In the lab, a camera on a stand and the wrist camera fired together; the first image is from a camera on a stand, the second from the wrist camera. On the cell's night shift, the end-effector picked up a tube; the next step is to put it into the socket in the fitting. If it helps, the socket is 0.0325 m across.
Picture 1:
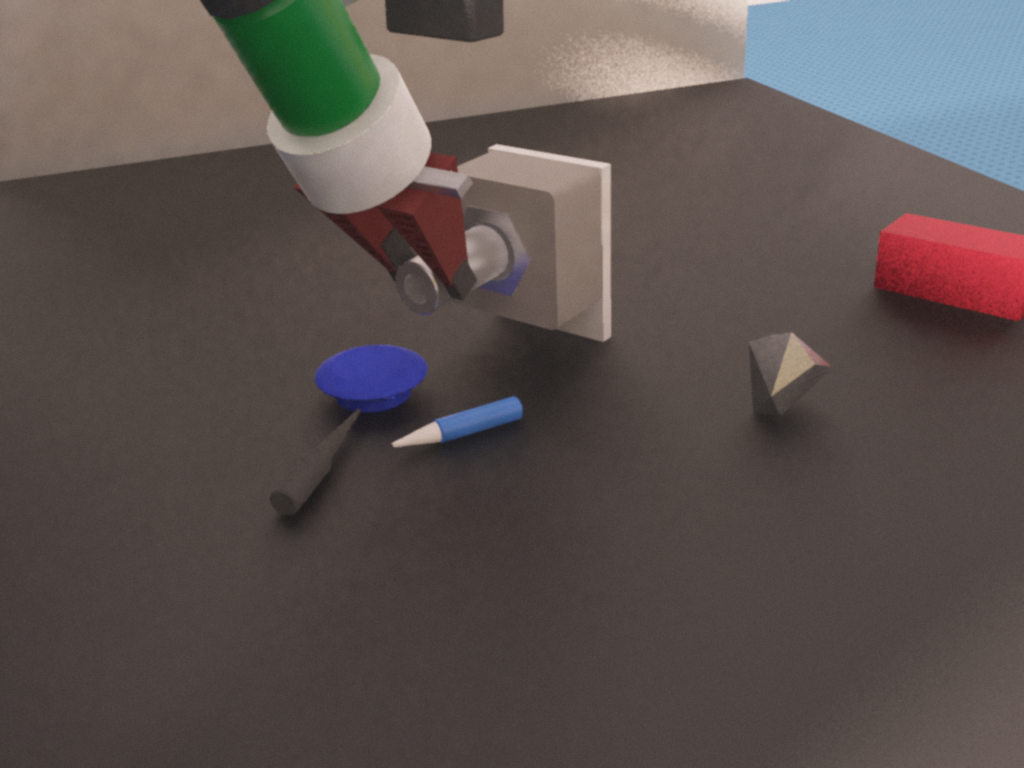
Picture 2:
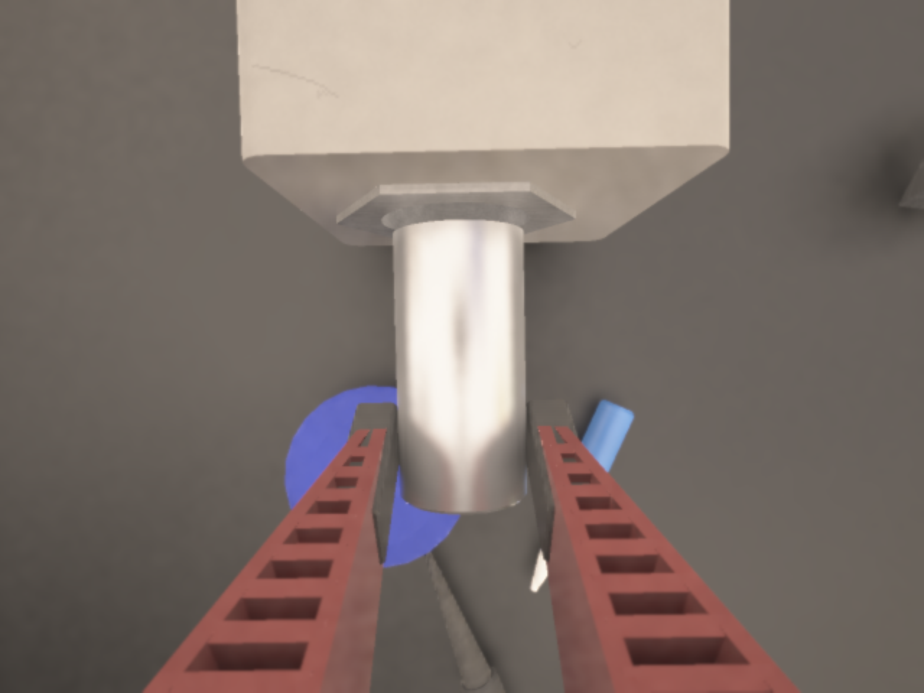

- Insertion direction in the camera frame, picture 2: [-0.02, -1.00, -0.04]
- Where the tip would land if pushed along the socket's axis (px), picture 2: (457, 220)
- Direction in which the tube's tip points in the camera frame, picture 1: [0.60, -0.41, 0.69]
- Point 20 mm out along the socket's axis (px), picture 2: (457, 312)
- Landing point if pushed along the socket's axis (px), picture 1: (490, 249)
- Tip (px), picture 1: (486, 251)
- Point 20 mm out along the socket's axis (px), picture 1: (466, 264)
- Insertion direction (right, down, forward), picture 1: [0.60, -0.41, 0.69]
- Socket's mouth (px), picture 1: (489, 251)
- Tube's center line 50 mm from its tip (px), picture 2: (462, 461)

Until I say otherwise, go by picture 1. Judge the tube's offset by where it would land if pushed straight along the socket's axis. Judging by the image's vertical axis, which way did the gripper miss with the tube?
Up

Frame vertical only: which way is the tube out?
Toward the top

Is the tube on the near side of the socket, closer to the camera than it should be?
Yes

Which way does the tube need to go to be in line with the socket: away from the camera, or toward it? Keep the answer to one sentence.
It needs to go away from the camera.
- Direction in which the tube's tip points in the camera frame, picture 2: [-0.02, -1.00, -0.04]
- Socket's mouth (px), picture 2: (456, 221)
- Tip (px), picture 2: (457, 234)

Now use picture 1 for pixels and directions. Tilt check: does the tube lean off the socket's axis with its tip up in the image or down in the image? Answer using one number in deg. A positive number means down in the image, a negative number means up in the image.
-0.2
